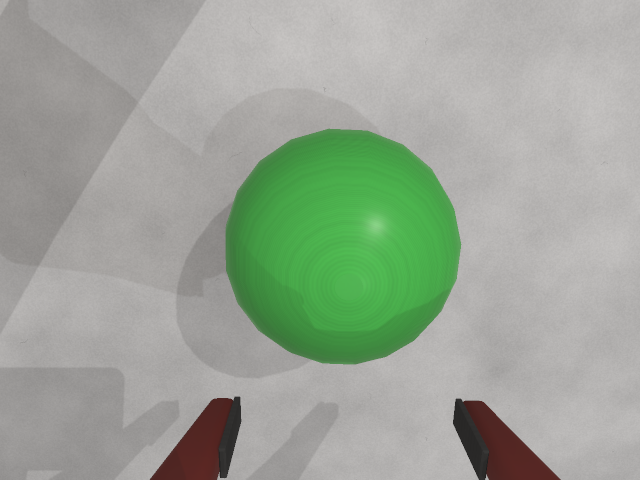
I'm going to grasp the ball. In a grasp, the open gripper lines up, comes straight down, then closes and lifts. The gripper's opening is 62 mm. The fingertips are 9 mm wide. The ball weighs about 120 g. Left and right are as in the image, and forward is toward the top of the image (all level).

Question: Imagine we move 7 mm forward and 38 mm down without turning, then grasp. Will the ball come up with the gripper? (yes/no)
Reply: no
